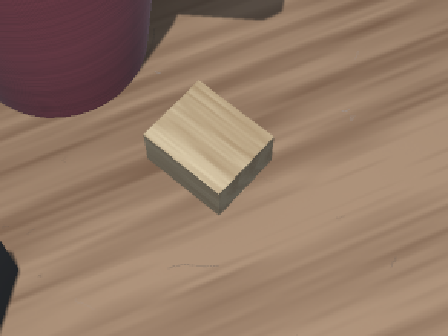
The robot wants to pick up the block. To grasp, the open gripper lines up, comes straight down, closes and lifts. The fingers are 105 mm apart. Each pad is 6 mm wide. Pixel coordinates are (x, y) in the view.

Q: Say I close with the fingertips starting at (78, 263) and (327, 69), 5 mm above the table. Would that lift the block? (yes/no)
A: yes
